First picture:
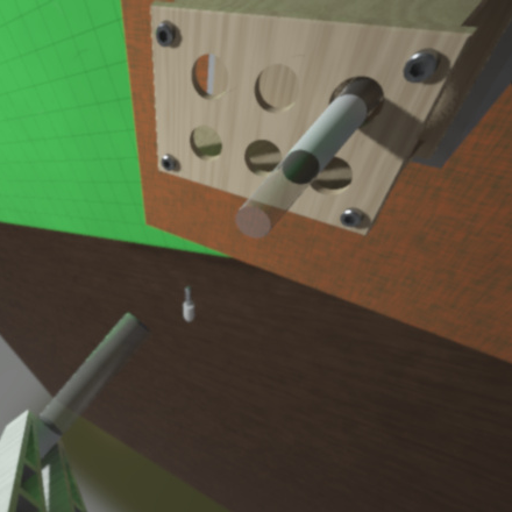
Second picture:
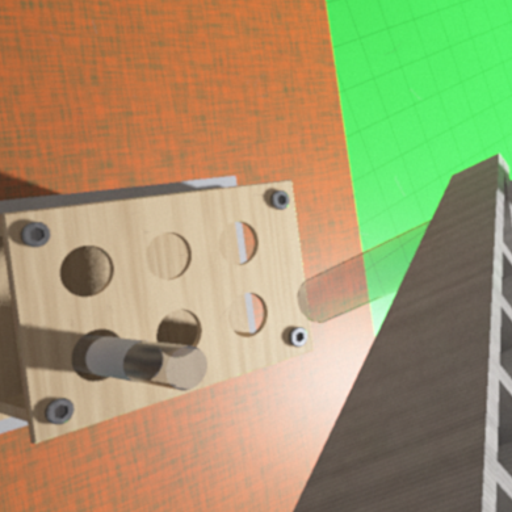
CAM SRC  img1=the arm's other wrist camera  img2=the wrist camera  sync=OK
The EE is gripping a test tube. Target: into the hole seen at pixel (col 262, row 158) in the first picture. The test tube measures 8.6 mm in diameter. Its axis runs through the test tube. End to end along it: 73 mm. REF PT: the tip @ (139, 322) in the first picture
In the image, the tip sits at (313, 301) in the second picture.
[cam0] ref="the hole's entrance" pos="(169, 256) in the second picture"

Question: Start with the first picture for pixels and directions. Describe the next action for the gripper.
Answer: Tilt the test tube's tail end 19° towards the camera, pivoting on its tip. Shift the test tube 4 mm left and 11 mm away from the camera. Then push it straight in.
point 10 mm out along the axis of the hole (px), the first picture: (242, 181)
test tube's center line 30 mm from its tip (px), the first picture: (65, 408)
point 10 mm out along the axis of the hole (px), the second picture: (189, 255)
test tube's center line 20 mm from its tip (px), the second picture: (391, 266)
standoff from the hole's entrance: 69 mm
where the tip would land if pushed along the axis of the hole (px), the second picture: (138, 296)
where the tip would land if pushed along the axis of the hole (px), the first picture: (299, 139)
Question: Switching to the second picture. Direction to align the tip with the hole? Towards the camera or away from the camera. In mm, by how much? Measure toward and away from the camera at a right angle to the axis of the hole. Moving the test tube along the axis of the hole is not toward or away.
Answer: away, 7 mm
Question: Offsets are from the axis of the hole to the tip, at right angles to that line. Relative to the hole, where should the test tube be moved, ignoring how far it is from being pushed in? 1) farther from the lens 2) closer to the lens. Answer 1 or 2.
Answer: 1
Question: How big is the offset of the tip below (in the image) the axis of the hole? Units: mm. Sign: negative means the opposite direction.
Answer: 10
